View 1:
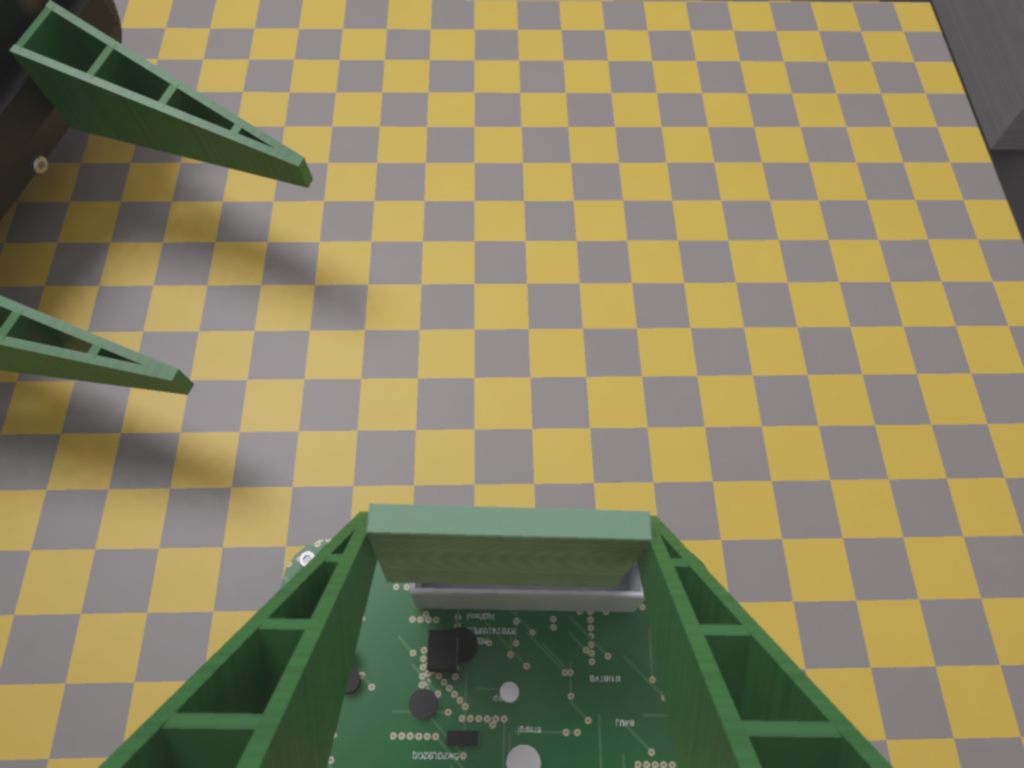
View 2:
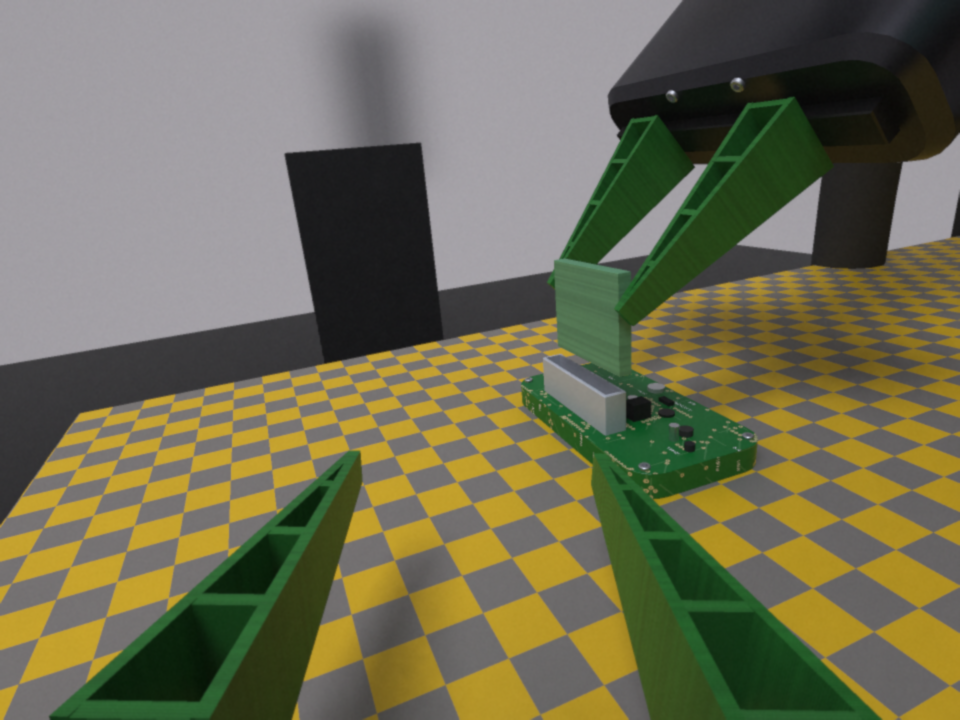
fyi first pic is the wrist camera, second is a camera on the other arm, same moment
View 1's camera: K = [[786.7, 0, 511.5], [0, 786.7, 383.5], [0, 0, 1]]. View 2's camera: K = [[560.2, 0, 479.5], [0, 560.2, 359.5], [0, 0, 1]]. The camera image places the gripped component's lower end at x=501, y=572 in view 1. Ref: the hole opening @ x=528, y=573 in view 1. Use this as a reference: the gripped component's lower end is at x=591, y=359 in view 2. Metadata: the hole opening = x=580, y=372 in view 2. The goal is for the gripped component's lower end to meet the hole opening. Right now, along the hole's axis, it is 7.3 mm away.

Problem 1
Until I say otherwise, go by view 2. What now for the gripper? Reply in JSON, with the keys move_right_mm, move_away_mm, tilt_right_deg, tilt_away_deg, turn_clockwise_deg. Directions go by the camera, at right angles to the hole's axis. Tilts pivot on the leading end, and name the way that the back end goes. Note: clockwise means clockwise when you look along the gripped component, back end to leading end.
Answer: {"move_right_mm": -4.4, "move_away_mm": 4.3, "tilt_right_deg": 0, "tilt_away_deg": -2, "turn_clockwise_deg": 0}
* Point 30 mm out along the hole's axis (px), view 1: x=535, y=534
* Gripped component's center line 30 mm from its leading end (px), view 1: x=508, y=533
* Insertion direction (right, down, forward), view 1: [-0.02, 0.45, 0.89]
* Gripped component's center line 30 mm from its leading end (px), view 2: x=589, y=284
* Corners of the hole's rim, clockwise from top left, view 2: x=545, y=357, x=559, y=354, x=622, y=390, x=605, y=394
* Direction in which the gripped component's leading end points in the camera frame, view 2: [0.09, 0.95, 0.30]
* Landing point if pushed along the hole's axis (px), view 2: x=591, y=376
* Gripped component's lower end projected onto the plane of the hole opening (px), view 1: x=501, y=580
